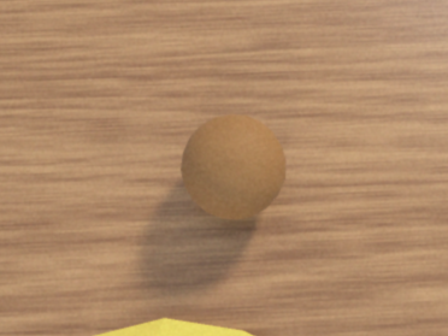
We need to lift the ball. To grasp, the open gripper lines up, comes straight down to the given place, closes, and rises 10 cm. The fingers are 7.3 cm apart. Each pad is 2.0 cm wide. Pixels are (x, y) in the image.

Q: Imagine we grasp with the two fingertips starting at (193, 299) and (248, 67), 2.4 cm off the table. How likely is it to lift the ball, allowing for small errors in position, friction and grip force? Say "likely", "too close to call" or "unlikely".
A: too close to call
